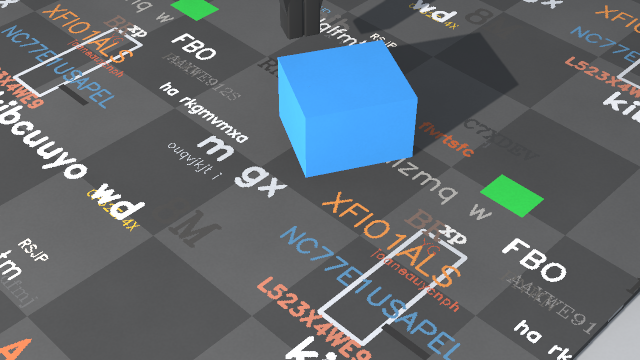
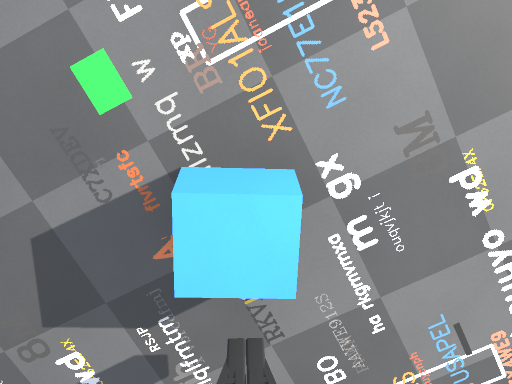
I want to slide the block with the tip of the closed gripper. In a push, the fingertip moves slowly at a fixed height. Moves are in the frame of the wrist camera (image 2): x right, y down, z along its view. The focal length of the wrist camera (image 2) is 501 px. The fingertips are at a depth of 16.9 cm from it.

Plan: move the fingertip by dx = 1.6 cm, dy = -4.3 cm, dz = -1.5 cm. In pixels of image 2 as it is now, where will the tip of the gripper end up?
[297, 226]

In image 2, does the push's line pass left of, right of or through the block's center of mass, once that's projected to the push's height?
Right of it

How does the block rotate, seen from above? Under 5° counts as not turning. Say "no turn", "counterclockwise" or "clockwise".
counterclockwise
